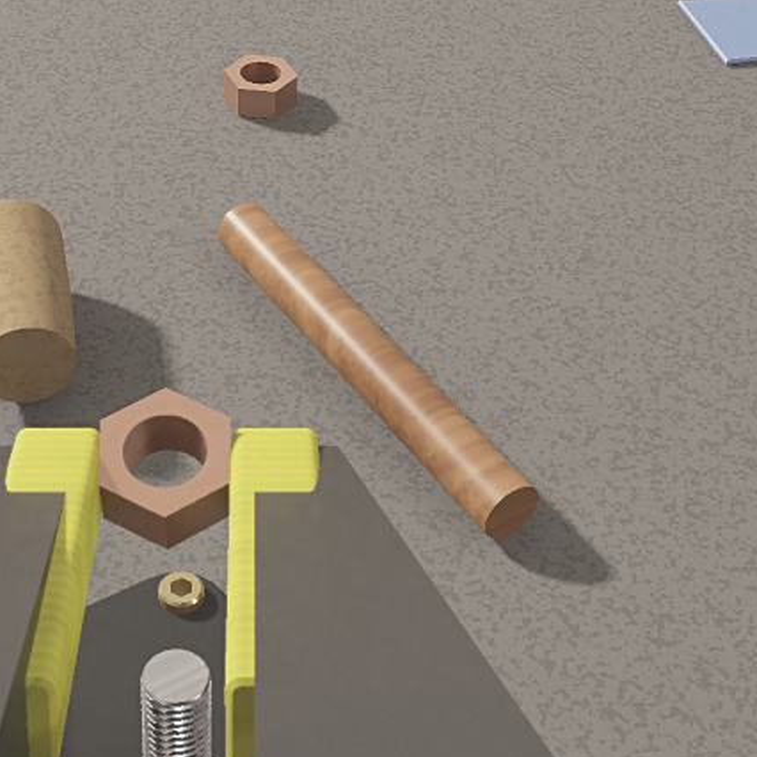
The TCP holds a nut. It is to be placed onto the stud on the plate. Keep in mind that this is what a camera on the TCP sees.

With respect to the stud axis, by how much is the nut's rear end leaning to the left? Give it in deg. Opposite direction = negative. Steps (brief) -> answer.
Leading end at (167, 485)
10 mm back along its center line: (163, 433)
If it were straight, that would be at (166, 414)
The difference has a component of 3.4 px to the left
At about 10.32 px/mm, that's 3.4 / 10.32 = 0.3 mm
Its rear end leans asin(0.3 / 10) = 2° that way, so its leading end points to the right
Answer: 2
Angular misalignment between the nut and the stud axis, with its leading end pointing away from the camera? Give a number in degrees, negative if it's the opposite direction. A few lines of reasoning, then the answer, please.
Leading end at (167, 485)
10 mm back along its center line: (163, 433)
If it were straight, that would be at (166, 414)
The difference has a component of 16.6 px nearer to the camera
At about 7.25 px/mm, that's 16.6 / 7.25 = 2.3 mm
Its rear end leans asin(2.3 / 10) = 13° that way, so its leading end points further from the camera
Answer: 13
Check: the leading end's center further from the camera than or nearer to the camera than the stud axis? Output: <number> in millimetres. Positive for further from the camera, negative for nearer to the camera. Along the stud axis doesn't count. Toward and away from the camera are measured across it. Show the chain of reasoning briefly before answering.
Leading end at (167, 485), stud at (176, 675)
Gap along the axis ≈ 30.1 mm
Pushed straight on, it lands at (170, 671)
Its miss has a component of 4.2 px further from the camera
Scale that way ≈ 7.3 px/mm
Offset = 4.2 / 7.3 = 0.6 mm
Answer: 0.6
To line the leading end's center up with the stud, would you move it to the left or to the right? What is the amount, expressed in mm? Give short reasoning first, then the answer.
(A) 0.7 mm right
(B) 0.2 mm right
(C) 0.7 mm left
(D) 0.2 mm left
Leading end at (167, 485), stud at (176, 675)
Gap along the axis ≈ 30.1 mm
Pushed straight on, it lands at (170, 671)
Its miss has a component of 5.9 px to the left
Scale that way ≈ 8.9 px/mm
Offset = 5.9 / 8.9 = 0.7 mm
Answer: A
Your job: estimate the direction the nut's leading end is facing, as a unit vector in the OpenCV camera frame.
[0.00, 0.62, 0.79]
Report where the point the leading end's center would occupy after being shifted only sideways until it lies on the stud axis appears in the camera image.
(174, 489)
